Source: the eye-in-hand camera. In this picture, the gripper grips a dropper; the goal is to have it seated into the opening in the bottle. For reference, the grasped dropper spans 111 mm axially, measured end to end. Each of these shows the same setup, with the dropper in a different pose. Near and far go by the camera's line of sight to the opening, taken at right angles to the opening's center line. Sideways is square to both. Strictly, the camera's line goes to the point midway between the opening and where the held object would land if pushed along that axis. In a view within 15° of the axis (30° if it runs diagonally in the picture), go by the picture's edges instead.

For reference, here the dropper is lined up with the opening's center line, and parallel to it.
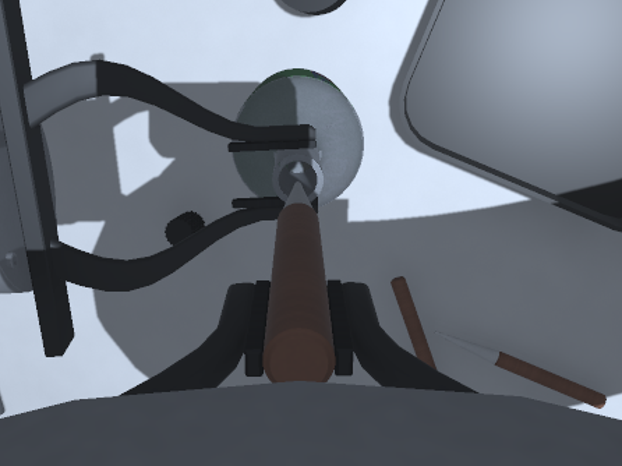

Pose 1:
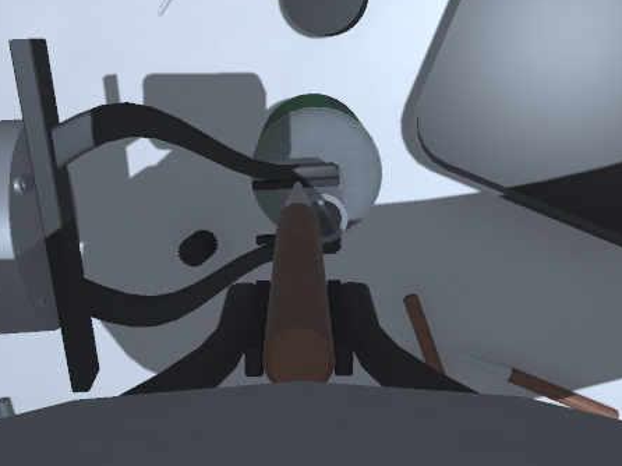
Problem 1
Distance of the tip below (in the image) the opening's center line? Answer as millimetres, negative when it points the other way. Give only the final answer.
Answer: -11
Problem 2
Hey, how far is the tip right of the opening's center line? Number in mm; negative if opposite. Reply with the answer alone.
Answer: -7
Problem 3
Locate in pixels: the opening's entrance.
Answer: (322, 218)
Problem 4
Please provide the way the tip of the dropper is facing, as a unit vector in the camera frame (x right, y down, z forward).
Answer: [-0.01, -0.34, 0.94]
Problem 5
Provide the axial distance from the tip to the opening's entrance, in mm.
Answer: 5 mm

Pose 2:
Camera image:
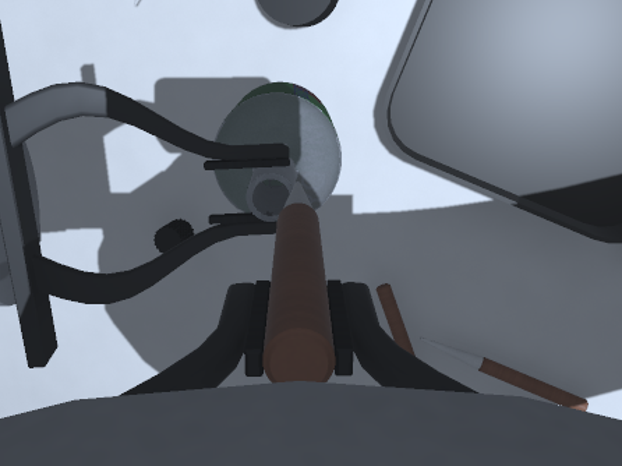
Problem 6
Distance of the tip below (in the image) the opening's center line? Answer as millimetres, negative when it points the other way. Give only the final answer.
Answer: -6
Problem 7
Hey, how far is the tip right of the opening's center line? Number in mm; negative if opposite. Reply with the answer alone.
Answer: 8
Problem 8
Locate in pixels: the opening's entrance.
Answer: (271, 197)
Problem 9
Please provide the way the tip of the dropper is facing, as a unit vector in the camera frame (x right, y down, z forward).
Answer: [-0.01, -0.34, 0.94]
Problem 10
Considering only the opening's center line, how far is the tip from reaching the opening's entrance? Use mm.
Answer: Unclear from nearly end-on: probably 7 to 28 mm. A look from the side would help.

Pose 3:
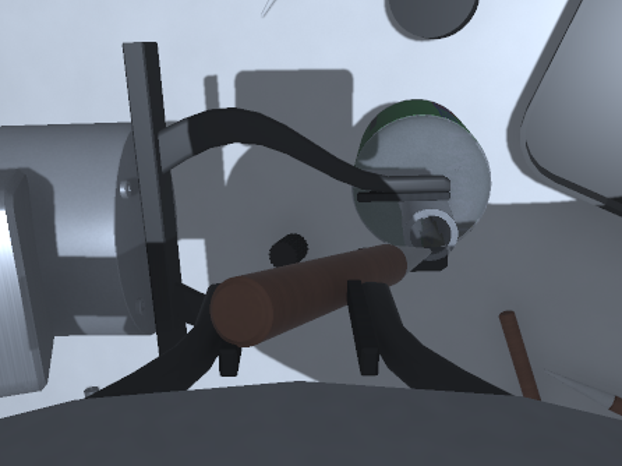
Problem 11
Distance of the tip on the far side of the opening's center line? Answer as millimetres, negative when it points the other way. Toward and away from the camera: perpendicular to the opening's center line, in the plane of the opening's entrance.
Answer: 4
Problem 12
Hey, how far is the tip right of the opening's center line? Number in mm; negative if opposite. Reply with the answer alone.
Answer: -1
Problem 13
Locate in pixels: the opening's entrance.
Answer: (430, 235)
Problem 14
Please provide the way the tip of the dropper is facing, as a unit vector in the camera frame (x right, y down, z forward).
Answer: [0.40, -0.10, 0.91]
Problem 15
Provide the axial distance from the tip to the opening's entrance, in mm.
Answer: 1 mm

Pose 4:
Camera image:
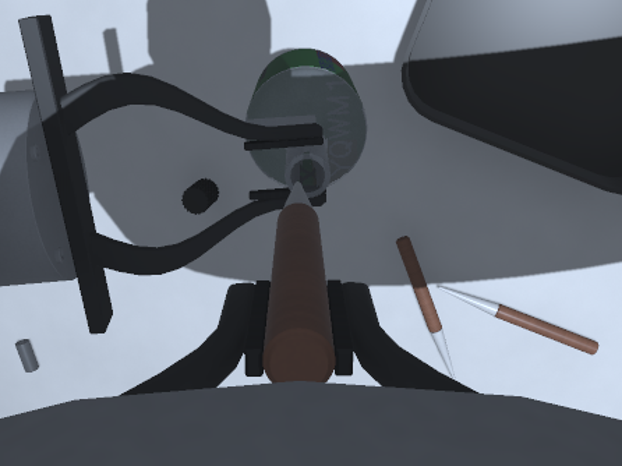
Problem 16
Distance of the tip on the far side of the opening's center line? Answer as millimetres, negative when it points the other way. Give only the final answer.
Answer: -6
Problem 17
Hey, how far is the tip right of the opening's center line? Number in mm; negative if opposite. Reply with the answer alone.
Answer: -3
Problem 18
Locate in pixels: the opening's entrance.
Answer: (307, 176)
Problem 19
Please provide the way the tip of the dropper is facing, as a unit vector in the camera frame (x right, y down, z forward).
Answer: [-0.01, -0.34, 0.94]
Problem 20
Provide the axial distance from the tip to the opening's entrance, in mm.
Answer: 30 mm

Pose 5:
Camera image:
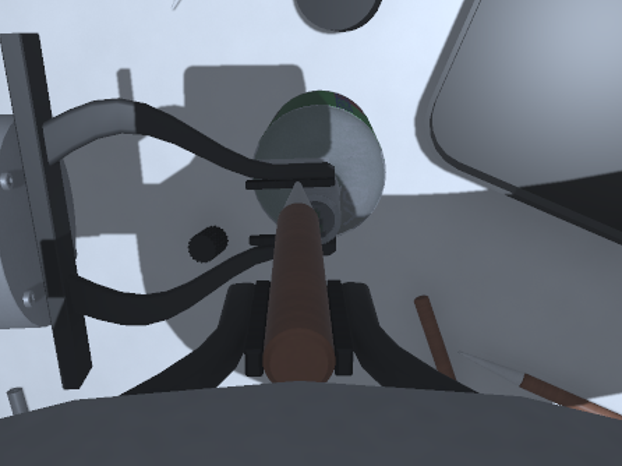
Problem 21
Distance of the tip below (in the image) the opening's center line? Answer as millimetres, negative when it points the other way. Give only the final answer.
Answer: -11
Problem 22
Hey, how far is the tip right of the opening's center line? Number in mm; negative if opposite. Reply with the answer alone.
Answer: -5
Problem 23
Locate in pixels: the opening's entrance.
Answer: (315, 220)
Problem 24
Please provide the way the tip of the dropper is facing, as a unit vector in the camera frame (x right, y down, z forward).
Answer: [-0.01, -0.34, 0.94]
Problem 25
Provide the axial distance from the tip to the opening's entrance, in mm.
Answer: 0 mm

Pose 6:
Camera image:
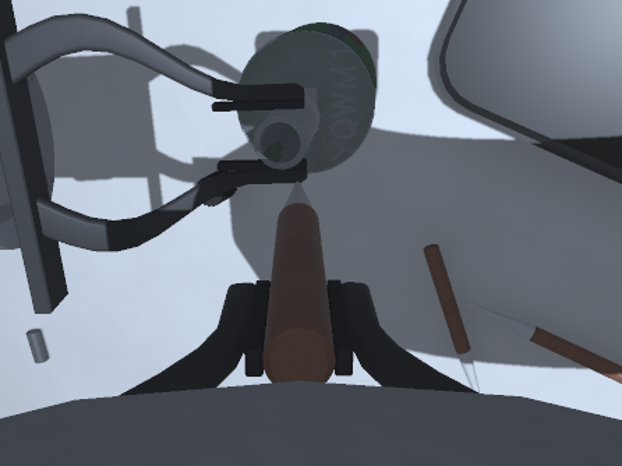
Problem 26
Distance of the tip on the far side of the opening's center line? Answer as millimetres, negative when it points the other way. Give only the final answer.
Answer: 8
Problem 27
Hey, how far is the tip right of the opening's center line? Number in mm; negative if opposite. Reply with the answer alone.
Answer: 10
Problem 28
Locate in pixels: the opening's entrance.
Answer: (280, 142)
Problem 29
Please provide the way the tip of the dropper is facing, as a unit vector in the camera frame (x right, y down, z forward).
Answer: [-0.01, -0.34, 0.94]
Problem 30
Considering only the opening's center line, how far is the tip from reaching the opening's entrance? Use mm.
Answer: Unclear from nearly end-on: probably 0 to 16 mm. A look from the side would help.

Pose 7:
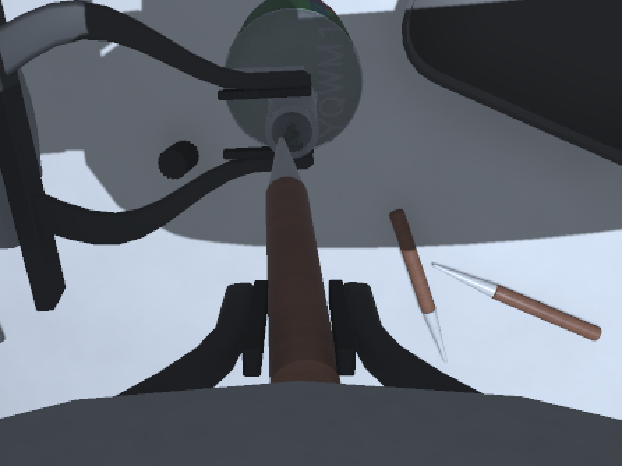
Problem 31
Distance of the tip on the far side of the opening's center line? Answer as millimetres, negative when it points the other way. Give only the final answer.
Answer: 2
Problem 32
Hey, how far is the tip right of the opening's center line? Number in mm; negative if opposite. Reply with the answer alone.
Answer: -3
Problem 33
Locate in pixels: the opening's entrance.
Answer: (291, 132)
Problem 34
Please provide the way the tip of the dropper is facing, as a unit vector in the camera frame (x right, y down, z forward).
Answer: [-0.06, -0.48, 0.88]
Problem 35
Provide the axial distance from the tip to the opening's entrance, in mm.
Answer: 2 mm
